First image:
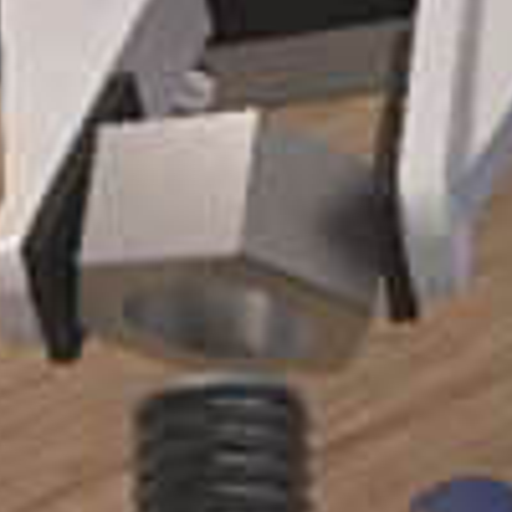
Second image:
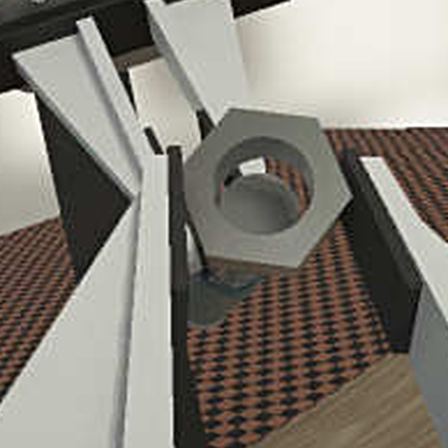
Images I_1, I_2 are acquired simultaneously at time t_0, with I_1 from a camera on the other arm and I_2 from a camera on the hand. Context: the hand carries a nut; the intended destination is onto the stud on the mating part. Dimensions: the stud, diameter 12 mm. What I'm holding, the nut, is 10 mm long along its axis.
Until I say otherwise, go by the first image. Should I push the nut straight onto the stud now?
Not yet. Tilt the nut's rear end 8° left and 2° to the far side, pivoting on its leading end. Then slide it straight on.
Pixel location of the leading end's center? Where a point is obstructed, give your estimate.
(218, 322)
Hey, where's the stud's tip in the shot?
(220, 403)
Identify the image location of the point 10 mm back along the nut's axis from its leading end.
(235, 188)
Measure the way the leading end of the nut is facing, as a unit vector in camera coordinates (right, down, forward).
[-0.16, 0.96, -0.25]
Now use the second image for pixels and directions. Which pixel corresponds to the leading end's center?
(264, 203)
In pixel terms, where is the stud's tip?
(259, 211)
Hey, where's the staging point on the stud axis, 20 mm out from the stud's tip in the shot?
(280, 178)
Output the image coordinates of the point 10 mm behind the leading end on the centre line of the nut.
(263, 185)
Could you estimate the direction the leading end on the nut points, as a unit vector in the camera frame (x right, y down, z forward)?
[0.13, 0.41, 0.90]
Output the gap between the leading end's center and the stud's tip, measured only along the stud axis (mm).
5.8
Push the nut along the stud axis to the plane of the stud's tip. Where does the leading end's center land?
(259, 211)
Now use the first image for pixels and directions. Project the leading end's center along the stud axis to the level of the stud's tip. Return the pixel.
(220, 403)
